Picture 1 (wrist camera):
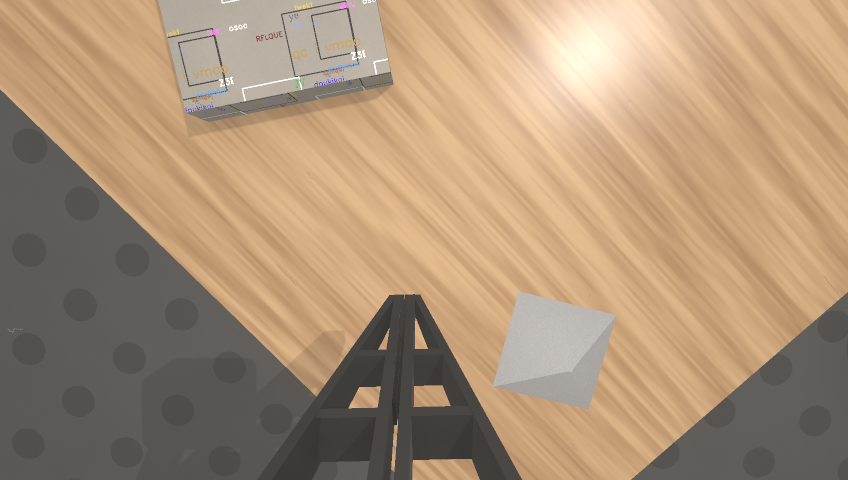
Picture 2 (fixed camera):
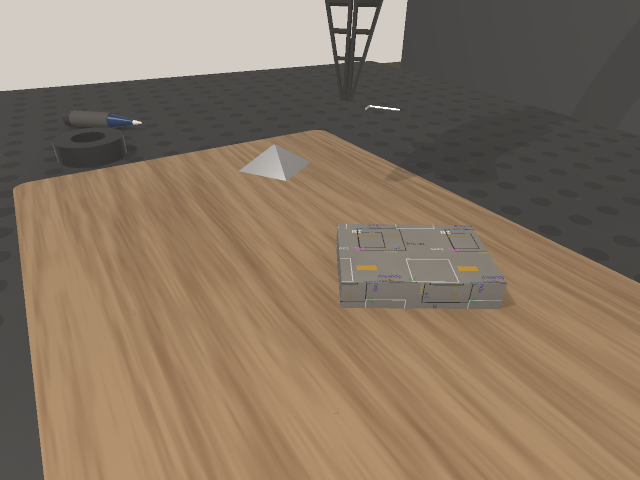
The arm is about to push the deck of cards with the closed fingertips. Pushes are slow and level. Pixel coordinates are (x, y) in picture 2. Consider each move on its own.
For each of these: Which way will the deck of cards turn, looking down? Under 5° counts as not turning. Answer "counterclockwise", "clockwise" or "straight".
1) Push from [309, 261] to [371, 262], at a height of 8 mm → straight
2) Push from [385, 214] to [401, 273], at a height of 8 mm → counterclockwise
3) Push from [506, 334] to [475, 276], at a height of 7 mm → counterclockwise
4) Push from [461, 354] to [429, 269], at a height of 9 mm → counterclockwise
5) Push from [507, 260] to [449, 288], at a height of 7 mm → clockwise
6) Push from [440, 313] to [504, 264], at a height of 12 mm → counterclockwise
